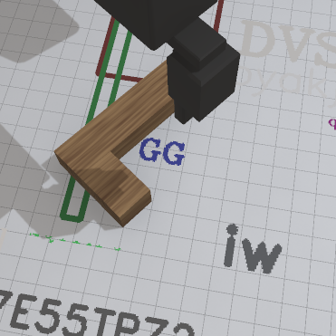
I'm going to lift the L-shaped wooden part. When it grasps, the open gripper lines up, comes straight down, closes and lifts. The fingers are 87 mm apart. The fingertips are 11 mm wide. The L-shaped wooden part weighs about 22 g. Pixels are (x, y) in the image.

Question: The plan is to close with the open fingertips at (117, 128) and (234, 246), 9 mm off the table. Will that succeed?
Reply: No
